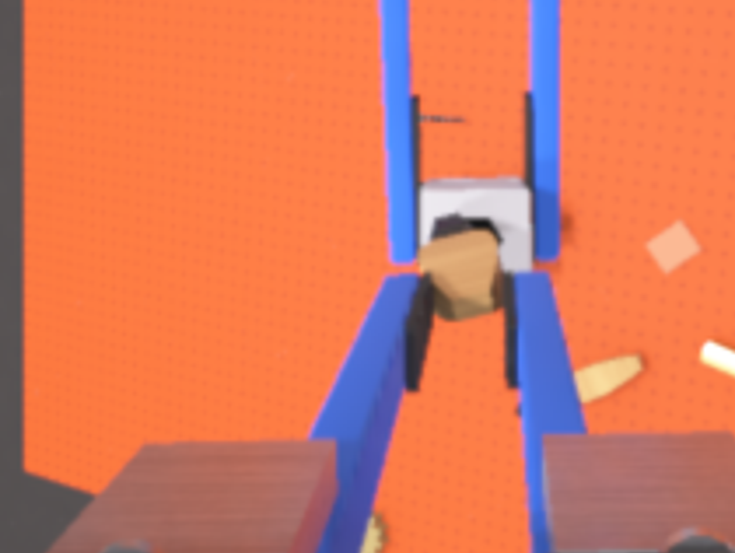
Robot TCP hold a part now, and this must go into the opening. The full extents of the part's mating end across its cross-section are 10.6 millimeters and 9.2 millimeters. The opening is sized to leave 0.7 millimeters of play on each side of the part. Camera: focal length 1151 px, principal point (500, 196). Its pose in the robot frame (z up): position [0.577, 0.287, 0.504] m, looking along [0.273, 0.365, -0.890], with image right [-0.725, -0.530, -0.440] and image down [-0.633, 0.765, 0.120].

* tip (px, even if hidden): (450, 232)
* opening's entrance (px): (476, 240)
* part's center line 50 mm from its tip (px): (464, 279)
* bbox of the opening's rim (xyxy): [451, 216, 502, 263]
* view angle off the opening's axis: 10 degrees

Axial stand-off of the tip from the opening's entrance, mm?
Unclear from nearly end-on: roughly 0 to 13 mm. A look from the side would help.
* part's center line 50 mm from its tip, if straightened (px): (452, 278)
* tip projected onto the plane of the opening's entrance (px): (450, 229)
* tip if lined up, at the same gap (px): (477, 242)

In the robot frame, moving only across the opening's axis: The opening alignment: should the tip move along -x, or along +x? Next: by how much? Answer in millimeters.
-x, 5.6 mm

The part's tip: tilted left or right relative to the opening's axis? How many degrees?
left, 3 degrees

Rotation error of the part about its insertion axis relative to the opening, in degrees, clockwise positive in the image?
-12

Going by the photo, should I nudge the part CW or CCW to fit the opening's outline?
Nudge it 12° CW.

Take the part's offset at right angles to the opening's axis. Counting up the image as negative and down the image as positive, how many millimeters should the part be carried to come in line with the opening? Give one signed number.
+2.4 mm

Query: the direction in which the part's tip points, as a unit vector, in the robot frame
[0.42, 0.30, -0.85]

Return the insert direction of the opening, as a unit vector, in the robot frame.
[0.39, 0.29, -0.88]

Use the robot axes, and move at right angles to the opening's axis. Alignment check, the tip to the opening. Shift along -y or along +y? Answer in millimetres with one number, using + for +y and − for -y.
-1.1

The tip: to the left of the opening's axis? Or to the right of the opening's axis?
left

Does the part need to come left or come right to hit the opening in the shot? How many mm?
Right, 5.9 mm
